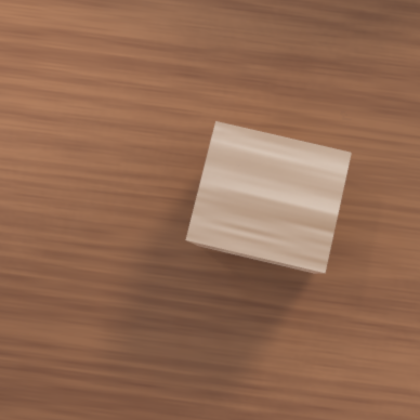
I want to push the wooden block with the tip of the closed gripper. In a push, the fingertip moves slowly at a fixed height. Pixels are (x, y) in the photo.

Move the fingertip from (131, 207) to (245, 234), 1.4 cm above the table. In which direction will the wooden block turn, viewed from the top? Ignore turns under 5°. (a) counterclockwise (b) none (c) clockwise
a
